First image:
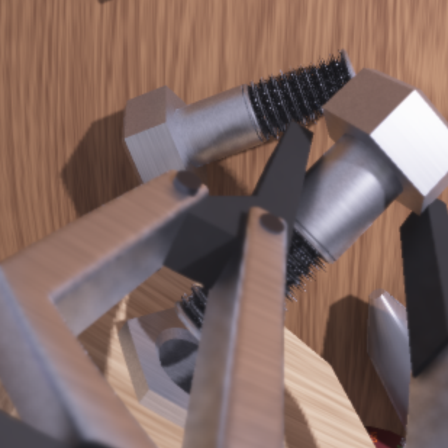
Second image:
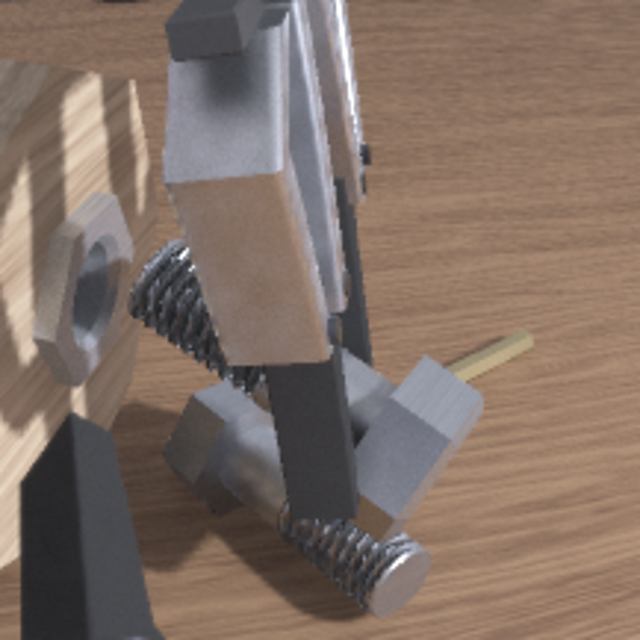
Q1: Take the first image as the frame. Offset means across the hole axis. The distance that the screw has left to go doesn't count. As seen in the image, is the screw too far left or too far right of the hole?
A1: Too far left
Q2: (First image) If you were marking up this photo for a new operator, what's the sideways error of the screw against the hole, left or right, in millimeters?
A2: Left, 4.0 mm
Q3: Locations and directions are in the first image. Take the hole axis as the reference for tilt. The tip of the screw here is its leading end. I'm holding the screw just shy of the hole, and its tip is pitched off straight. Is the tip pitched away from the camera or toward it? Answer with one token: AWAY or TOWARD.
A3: TOWARD
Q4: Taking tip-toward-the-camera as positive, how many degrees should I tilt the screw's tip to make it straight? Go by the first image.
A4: -21 degrees
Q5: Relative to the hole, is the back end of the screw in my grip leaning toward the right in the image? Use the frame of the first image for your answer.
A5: Yes
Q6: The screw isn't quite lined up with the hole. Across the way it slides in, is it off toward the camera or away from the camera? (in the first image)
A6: toward
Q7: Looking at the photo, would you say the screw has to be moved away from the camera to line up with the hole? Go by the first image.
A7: Yes
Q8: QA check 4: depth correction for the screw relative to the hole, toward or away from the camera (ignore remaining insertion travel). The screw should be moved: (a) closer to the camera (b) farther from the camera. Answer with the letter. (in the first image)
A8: b
